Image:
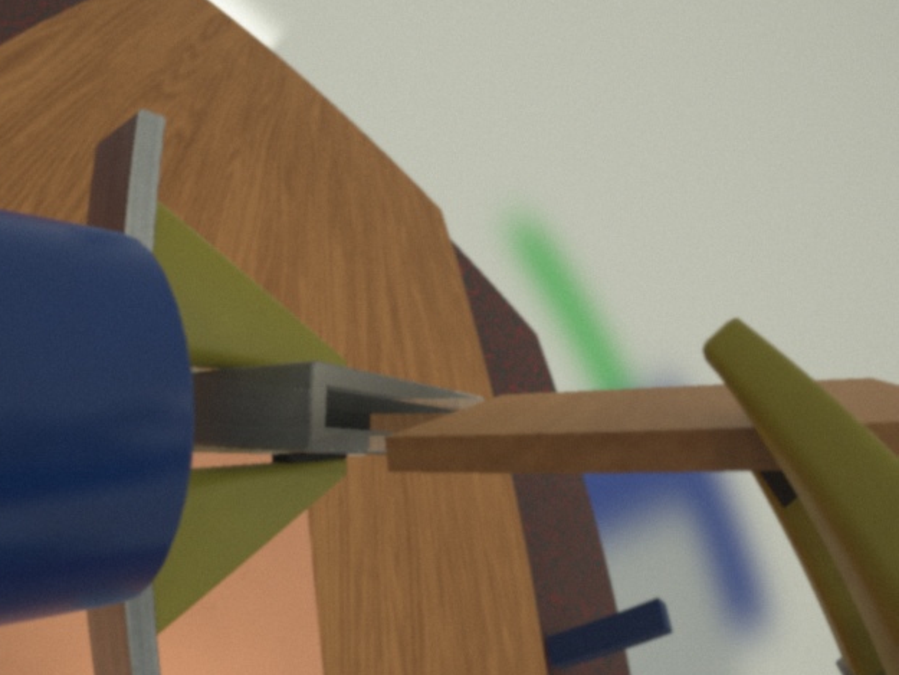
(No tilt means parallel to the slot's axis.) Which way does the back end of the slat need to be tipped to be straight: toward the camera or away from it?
The back end needs to be tipped toward the camera.
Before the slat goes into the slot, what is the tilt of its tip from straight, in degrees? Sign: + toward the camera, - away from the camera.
+4°
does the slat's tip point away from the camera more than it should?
no
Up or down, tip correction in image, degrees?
Up 2°
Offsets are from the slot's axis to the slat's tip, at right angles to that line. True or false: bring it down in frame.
False
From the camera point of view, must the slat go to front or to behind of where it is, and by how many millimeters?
To behind, 3 mm
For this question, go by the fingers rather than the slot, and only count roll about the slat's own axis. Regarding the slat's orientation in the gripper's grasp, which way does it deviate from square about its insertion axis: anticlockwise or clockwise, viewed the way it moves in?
Anticlockwise
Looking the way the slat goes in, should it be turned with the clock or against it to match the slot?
With it
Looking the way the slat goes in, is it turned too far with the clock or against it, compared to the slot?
Against it
